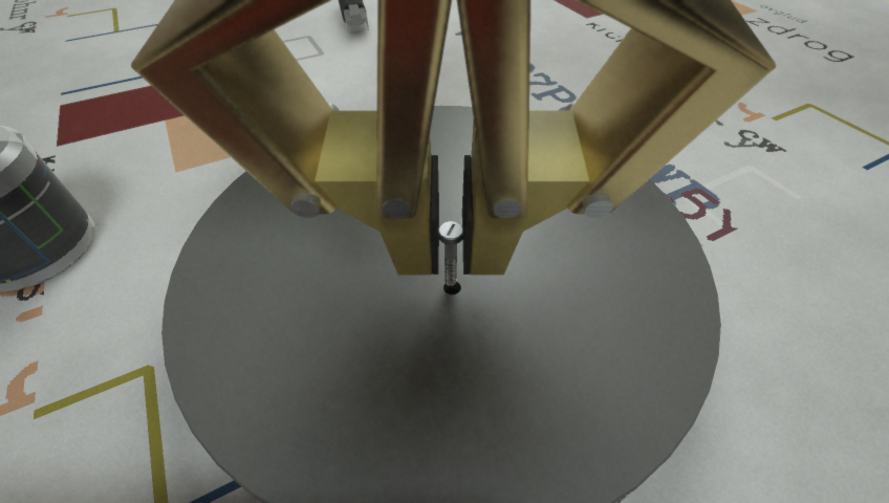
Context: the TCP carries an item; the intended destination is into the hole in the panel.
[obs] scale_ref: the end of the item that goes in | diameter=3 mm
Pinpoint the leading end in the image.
(450, 281)
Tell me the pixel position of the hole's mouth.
(452, 287)
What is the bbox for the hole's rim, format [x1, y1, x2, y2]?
[443, 280, 461, 294]
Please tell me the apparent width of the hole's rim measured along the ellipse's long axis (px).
18
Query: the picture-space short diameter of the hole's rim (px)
14
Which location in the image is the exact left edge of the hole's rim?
(443, 287)
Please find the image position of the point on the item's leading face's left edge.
(444, 281)
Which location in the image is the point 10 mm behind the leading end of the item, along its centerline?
(450, 255)
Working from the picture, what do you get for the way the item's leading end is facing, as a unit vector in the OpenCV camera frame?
[0.00, 0.66, 0.75]
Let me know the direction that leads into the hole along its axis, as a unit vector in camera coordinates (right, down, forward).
[0.00, 0.66, 0.75]
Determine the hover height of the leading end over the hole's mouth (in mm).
1.8
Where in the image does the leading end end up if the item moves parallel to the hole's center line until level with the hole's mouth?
(450, 285)
